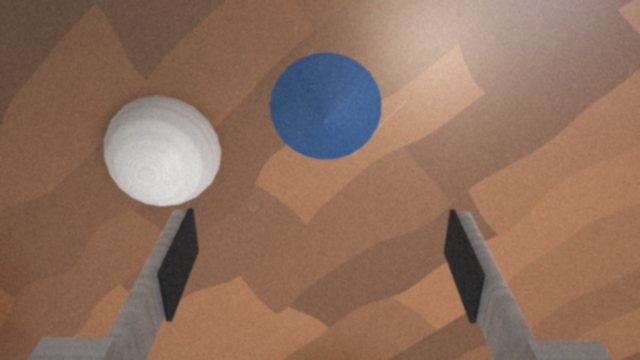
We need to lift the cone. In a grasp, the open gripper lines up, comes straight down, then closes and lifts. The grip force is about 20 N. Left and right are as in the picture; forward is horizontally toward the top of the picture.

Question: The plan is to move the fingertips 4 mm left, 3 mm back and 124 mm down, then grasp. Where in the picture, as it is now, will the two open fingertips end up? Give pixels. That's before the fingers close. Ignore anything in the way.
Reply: [241, 114] and [390, 115]

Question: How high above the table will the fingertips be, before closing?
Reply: 10 mm

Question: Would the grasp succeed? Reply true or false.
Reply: false
